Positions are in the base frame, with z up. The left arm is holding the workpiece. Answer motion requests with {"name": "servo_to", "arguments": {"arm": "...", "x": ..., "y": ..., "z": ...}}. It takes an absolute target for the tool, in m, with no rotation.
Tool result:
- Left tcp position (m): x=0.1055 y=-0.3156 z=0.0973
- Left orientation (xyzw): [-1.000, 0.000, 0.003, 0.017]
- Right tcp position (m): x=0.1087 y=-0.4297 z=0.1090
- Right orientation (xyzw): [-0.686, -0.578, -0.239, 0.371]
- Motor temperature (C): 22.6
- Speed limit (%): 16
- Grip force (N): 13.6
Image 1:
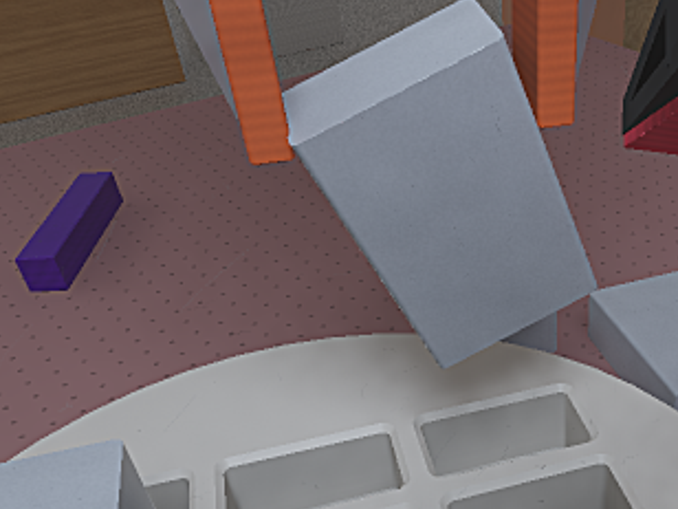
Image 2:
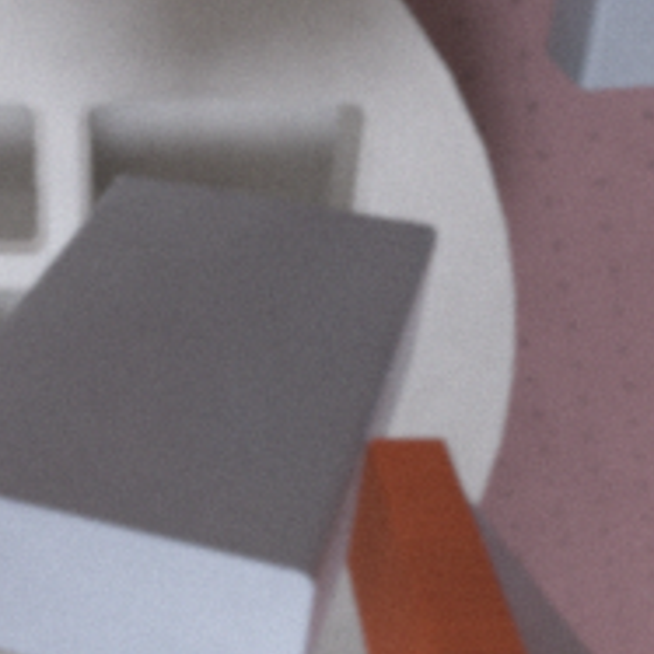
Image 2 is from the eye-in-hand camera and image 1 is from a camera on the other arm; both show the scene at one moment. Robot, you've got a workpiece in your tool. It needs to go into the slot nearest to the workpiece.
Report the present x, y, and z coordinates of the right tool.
x=0.1087 y=-0.4297 z=0.1090
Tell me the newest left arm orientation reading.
[-1.000, 0.000, 0.003, 0.017]
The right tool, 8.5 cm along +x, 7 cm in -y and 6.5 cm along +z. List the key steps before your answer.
Now at x=0.1087 y=-0.4297 z=0.1090
Move by x=0.0850 y=-0.0700 z=0.0650
x: 0.1087 + 0.0850 = 0.1937
y: -0.4297 - 0.0700 = -0.4997
z: 0.1090 + 0.0650 = 0.1740
Answer: {"name": "servo_to", "arguments": {"arm": "right", "x": 0.1937, "y": -0.4997, "z": 0.1740}}
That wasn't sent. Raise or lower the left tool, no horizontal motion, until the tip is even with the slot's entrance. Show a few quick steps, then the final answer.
Now at x=0.1055 y=-0.3156 z=0.0973
Move by x=0.0000 y=0.0000 z=-0.0423
x: 0.1055 + 0.0000 = 0.1055
y: -0.3156 + 0.0000 = -0.3156
z: 0.0973 - 0.0423 = 0.0550
Answer: {"name": "servo_to", "arguments": {"arm": "left", "x": 0.1055, "y": -0.3156, "z": 0.0550}}
